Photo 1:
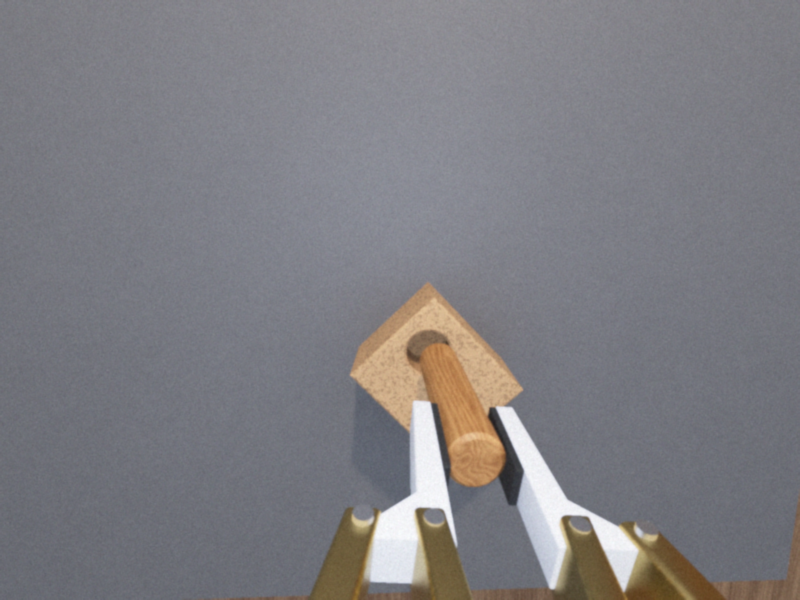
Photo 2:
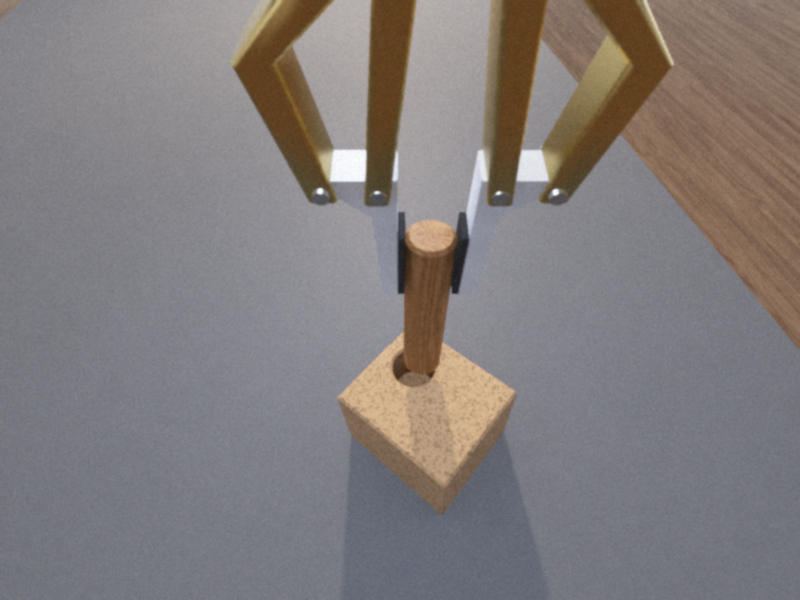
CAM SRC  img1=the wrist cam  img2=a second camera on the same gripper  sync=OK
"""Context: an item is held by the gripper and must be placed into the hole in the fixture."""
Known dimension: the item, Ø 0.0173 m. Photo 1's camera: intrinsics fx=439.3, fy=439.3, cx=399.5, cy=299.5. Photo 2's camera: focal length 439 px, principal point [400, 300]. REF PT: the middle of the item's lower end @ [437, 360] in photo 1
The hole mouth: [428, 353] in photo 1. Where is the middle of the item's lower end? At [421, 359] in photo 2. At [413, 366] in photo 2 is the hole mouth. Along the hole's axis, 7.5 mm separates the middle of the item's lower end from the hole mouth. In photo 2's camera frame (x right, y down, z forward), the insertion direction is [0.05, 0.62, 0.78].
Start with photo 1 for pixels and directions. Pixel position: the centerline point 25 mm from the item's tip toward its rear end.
[446, 381]
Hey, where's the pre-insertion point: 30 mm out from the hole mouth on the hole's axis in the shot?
[433, 376]
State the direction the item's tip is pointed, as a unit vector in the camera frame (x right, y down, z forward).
[-0.05, -0.22, 0.98]
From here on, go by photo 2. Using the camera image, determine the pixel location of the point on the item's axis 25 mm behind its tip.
[423, 330]
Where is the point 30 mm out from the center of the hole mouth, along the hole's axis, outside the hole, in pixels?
[411, 332]
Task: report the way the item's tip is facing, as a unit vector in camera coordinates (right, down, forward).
[0.00, 0.60, 0.80]
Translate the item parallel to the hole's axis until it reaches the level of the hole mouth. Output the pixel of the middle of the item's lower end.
[421, 367]
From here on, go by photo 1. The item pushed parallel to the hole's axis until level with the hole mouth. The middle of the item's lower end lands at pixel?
[436, 355]
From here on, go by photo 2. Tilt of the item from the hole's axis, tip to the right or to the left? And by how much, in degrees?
3 degrees left
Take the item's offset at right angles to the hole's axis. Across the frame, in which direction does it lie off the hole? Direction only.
right
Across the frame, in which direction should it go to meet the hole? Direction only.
left
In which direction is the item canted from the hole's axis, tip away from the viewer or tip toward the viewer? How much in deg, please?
1 degree away
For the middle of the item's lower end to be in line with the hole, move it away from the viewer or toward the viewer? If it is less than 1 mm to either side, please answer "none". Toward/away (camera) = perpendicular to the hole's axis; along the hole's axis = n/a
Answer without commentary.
none
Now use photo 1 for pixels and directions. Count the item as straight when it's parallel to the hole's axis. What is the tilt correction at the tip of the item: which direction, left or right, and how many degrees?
Right, 3°
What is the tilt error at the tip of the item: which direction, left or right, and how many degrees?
Left, 3°
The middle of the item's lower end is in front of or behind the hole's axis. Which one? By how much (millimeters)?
2 mm behind
